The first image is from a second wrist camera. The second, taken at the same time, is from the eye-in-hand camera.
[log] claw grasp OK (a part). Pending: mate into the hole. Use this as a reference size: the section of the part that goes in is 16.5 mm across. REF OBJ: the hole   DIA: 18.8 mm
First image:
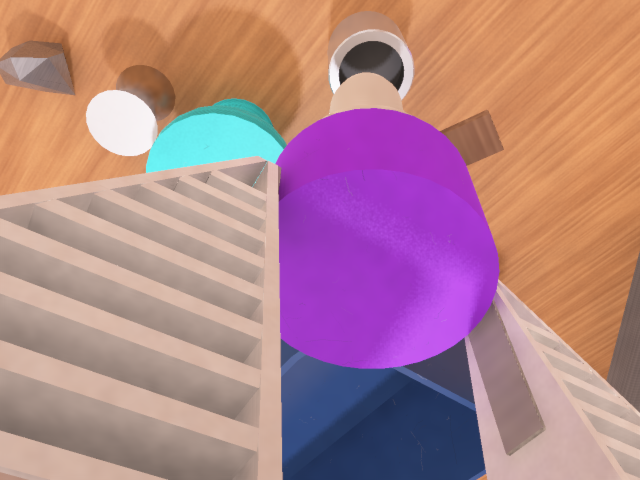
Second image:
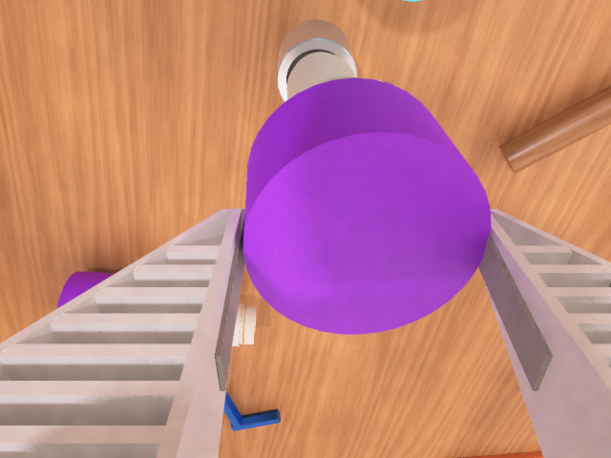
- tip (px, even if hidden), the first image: (365, 102)
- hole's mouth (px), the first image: (371, 74)
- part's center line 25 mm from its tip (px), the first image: (366, 139)
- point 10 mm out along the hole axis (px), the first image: (374, 86)
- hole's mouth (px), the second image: (317, 80)
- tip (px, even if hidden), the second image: (319, 81)
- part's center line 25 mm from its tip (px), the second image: (329, 115)
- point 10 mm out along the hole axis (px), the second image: (318, 92)
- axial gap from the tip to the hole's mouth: 12 mm
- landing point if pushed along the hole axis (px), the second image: (318, 67)
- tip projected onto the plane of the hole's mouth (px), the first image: (362, 86)

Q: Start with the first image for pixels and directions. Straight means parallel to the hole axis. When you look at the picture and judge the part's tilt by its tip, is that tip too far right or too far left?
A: The tip is too far right.

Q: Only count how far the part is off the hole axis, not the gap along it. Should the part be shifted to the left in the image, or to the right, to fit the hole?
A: It should be shifted to the right.

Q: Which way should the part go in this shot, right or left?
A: It should go right.

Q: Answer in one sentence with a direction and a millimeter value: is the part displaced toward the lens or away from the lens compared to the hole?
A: It is displaced 3 mm away from the lens.

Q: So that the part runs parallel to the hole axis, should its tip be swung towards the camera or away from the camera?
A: towards

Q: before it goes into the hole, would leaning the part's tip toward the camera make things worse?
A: no

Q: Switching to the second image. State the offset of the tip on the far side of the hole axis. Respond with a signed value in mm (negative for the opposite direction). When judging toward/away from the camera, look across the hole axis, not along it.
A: -4

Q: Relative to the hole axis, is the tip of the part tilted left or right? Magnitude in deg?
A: 3.6 deg left

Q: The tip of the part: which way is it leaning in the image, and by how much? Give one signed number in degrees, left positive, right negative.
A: 3.6°
